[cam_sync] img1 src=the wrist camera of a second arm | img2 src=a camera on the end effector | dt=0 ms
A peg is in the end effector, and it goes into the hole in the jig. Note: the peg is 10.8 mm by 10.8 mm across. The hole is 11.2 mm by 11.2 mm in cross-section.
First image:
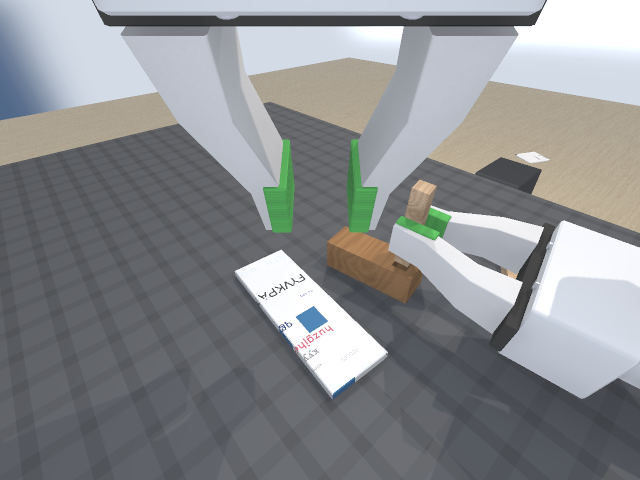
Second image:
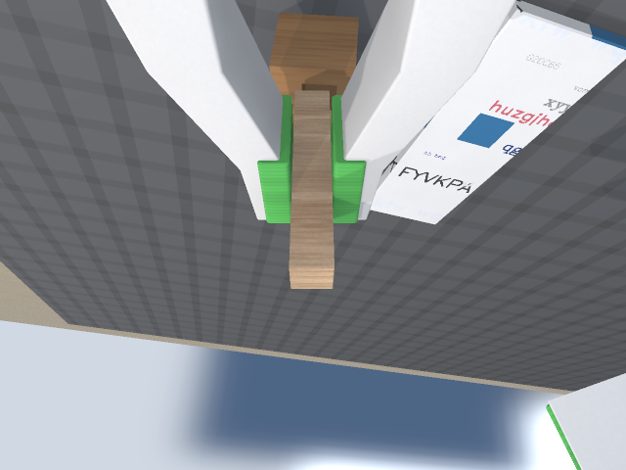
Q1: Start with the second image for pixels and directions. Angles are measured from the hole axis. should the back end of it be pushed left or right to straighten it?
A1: left

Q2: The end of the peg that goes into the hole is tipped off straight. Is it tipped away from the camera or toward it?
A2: away

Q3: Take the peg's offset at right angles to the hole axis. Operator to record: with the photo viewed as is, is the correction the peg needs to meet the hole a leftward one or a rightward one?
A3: Rightward
